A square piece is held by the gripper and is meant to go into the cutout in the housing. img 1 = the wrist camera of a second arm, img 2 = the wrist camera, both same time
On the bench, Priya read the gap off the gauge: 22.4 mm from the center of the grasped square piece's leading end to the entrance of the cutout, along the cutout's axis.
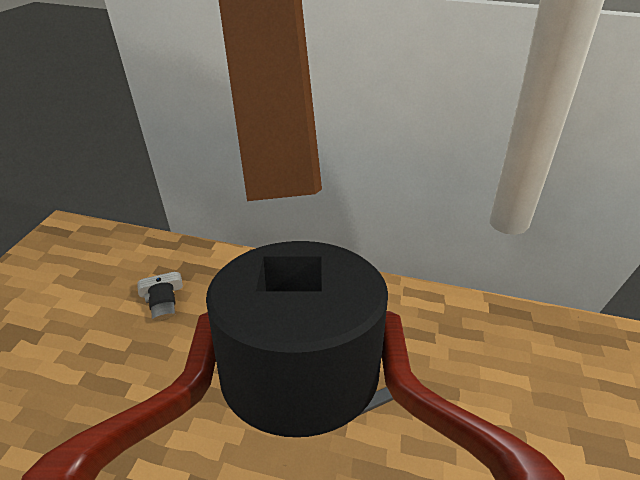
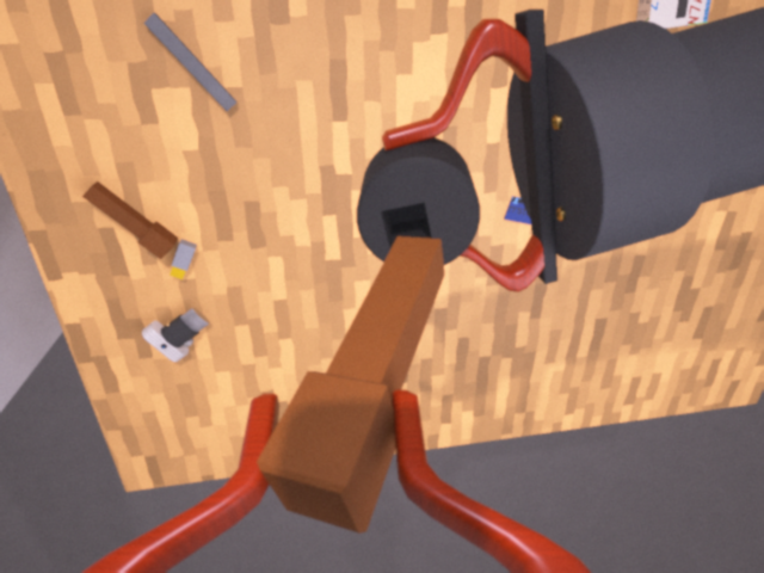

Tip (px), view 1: (287, 195)
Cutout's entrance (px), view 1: (290, 272)
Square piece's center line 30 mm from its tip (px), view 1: (267, 40)
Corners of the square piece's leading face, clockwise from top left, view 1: (247, 201), (263, 195), (322, 189), (315, 194)
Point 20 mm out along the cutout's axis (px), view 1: (287, 197)
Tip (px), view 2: (421, 255)
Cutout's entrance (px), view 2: (406, 227)
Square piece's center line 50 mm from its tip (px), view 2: (362, 387)
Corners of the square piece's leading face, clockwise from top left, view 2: (397, 236), (441, 239), (444, 274), (403, 270)
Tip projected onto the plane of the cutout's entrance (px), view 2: (419, 223)
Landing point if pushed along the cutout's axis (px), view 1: (290, 283)

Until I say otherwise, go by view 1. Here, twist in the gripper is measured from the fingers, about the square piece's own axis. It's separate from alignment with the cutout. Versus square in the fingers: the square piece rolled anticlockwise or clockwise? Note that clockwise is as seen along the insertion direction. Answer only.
Anticlockwise

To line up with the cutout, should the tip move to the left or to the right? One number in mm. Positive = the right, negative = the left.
0.2

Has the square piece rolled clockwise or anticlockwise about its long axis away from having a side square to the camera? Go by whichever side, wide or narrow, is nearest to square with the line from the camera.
Clockwise

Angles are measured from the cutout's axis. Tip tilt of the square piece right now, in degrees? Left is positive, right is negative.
-5°

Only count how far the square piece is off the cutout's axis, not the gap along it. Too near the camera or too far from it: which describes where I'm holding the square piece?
Too near the camera.

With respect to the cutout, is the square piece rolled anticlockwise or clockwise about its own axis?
Clockwise

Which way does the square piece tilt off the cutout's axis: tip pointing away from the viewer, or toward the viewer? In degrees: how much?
Toward, 19°
